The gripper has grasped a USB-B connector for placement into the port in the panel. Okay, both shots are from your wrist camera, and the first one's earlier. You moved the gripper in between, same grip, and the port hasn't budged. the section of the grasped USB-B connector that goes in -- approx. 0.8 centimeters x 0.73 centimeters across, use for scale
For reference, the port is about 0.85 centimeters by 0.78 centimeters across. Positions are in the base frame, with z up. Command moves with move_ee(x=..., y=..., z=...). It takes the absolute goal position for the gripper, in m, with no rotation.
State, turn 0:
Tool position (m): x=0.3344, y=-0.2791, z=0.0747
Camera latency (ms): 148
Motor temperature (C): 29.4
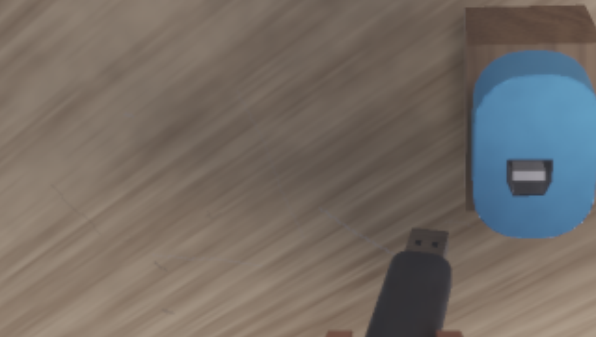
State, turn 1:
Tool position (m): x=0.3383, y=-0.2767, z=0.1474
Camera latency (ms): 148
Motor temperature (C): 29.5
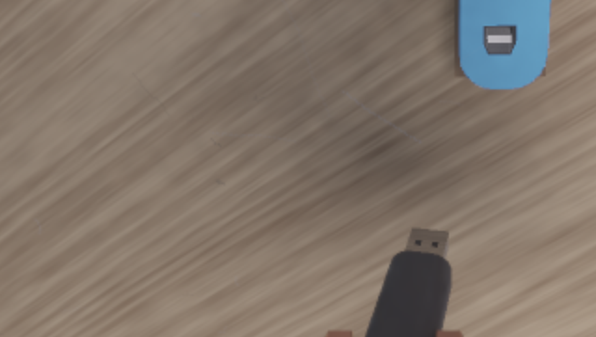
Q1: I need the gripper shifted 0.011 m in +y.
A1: move_ee(x=0.3383, y=-0.2657, z=0.1474)
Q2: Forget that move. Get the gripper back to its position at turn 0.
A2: move_ee(x=0.3344, y=-0.2791, z=0.0747)
